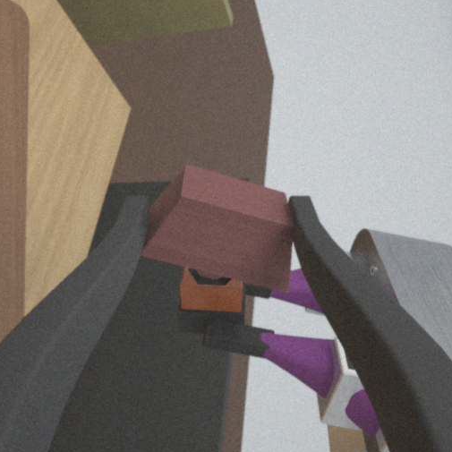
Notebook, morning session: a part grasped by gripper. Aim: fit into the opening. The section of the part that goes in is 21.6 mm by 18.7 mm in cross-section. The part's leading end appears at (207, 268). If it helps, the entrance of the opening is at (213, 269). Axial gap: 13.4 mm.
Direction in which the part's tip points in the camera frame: [-0.31, 0.83, 0.46]
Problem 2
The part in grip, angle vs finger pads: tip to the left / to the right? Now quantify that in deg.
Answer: 18° left
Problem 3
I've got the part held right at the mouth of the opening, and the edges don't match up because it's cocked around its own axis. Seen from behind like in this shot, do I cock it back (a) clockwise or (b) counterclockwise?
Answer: a
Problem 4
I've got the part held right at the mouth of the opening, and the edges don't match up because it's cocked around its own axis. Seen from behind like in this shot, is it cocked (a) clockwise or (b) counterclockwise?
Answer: b
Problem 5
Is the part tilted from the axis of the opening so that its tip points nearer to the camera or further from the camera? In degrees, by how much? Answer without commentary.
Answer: 3° further
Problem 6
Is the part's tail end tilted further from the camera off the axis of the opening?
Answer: No
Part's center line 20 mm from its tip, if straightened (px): (206, 223)
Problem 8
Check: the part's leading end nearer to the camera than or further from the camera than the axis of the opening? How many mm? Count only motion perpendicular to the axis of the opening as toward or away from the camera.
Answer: 16.2 mm nearer
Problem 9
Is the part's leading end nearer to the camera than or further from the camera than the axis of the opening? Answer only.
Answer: Nearer
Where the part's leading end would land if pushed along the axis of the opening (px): (207, 296)
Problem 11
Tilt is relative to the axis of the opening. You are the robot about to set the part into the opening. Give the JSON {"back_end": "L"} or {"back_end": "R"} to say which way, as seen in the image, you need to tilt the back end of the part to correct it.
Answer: {"back_end": "L"}
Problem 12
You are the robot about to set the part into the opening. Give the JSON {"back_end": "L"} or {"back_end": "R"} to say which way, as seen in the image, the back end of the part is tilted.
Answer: {"back_end": "R"}
